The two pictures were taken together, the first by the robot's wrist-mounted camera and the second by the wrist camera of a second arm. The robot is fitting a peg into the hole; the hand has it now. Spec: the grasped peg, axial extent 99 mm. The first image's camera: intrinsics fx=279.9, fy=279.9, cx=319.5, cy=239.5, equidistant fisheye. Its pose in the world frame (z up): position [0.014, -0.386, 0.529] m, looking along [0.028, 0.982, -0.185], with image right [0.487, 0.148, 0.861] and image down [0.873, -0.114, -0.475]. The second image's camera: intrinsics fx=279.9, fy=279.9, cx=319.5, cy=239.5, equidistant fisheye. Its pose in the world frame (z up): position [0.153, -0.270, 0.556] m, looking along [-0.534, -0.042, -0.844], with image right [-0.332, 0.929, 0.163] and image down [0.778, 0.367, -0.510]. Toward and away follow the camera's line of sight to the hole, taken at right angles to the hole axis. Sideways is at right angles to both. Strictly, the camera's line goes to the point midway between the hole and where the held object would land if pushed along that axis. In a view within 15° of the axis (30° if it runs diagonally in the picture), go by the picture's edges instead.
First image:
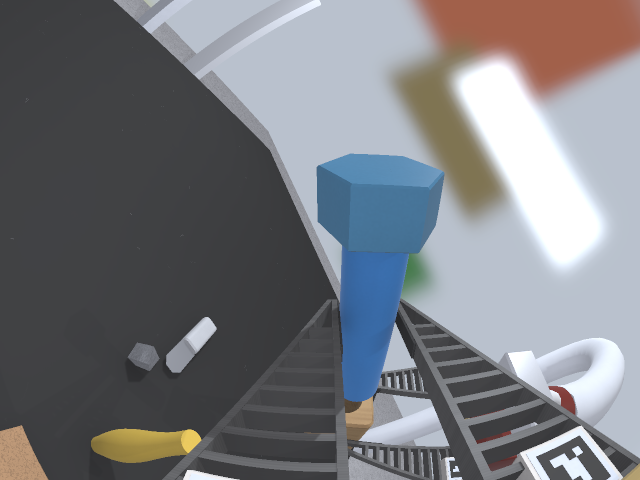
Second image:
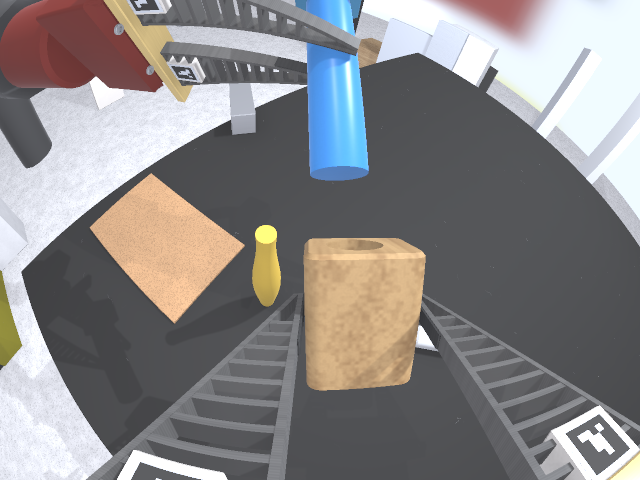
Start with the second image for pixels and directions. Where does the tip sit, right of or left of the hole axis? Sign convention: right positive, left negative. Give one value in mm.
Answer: -5.4
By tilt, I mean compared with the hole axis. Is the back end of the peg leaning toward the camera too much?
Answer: No
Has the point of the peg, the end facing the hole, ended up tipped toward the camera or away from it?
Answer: Toward the camera
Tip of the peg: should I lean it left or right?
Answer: Left.
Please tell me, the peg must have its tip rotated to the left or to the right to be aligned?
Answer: To the left.
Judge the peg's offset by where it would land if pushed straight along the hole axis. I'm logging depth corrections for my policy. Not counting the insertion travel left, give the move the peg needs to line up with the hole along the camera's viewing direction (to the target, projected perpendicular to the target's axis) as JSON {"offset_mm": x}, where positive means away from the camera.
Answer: {"offset_mm": 0.9}
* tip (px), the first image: [356, 383]
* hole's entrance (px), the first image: [344, 397]
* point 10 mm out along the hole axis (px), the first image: [349, 388]
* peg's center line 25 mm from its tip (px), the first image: [361, 352]
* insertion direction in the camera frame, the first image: [-0.17, 0.86, 0.49]
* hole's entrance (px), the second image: [354, 244]
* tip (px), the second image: [339, 174]
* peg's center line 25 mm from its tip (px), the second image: [335, 108]
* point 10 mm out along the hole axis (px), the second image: [355, 215]
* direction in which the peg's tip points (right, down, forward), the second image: [0.04, 1.00, -0.02]
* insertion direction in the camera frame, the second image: [0.00, 0.99, 0.17]
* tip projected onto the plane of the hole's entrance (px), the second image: [339, 244]
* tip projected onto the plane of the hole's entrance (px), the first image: [344, 405]
